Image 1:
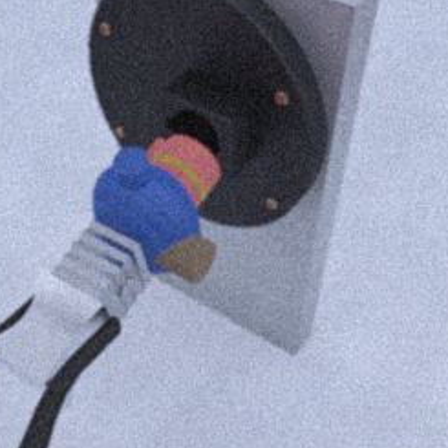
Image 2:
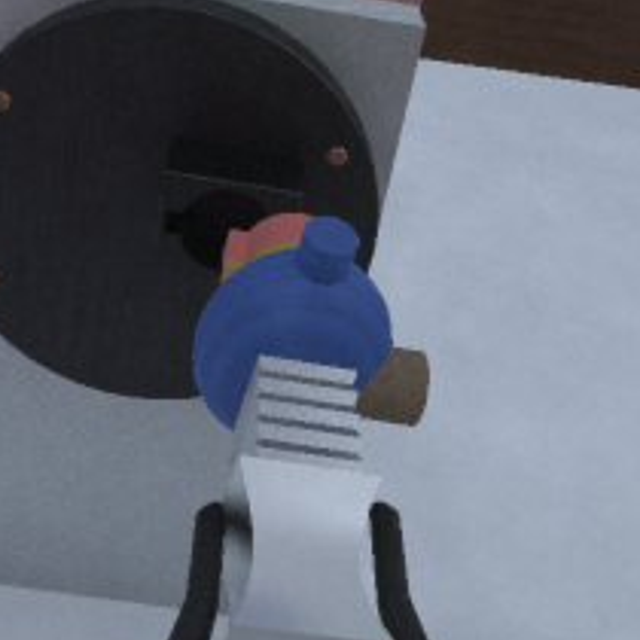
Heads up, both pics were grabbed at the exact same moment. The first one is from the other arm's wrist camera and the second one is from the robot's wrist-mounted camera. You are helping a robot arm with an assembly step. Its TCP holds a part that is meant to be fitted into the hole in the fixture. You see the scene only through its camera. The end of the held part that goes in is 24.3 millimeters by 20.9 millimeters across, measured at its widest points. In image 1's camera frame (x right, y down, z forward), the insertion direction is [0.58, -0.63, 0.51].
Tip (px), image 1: (194, 158)
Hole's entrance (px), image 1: (195, 135)
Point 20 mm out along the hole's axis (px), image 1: (161, 164)
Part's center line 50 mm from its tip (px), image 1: (104, 275)
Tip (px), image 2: (291, 249)
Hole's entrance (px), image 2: (225, 231)
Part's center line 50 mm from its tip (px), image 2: (292, 452)
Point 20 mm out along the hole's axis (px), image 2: (219, 277)
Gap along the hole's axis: 19.2 mm
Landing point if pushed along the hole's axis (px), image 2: (291, 206)
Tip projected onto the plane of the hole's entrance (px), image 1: (227, 128)
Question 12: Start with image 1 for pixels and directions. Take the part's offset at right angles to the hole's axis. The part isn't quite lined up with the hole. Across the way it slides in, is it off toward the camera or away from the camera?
toward
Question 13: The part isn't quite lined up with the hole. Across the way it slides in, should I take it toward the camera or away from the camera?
away
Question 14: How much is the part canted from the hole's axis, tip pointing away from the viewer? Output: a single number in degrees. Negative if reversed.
-8
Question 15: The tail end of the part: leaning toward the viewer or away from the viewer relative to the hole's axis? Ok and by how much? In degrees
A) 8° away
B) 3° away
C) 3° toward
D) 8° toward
A
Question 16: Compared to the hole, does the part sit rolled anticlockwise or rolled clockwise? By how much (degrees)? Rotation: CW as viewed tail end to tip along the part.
Clockwise, 4°
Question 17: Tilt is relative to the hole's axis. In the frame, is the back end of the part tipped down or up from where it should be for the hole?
down
